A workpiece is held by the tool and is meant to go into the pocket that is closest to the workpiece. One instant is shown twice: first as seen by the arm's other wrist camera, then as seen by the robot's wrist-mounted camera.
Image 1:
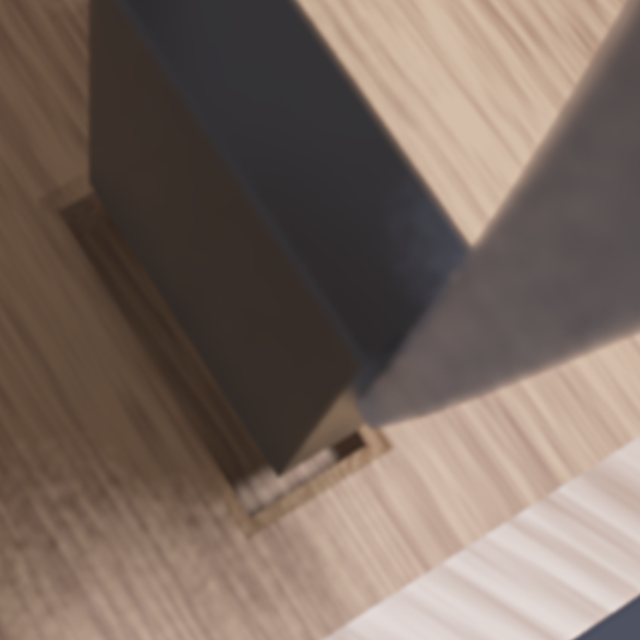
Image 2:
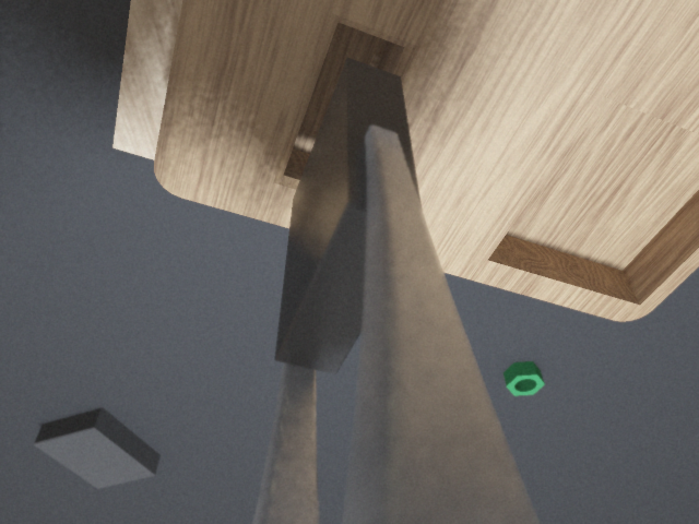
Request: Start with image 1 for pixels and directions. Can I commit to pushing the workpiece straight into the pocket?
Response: Yes. It's lined up and straight, so slide it straight in.
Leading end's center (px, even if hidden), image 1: [227, 300]
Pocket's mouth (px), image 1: [210, 321]
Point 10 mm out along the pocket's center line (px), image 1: [217, 298]
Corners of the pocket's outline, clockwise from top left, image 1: [57, 205], [171, 141], [370, 442], [252, 515]
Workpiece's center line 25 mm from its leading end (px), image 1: [250, 229]
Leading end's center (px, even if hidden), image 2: [342, 141]
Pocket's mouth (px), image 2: [339, 120]
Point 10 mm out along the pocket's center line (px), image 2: [338, 140]
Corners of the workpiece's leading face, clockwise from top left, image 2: [348, 59], [397, 76], [337, 209], [295, 196]
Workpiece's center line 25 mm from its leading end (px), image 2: [342, 203]
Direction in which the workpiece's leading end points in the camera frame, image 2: [0.00, -0.67, 0.74]
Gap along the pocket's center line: 9 mm
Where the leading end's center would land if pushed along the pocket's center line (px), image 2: [342, 123]
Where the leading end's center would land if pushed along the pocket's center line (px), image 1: [221, 320]
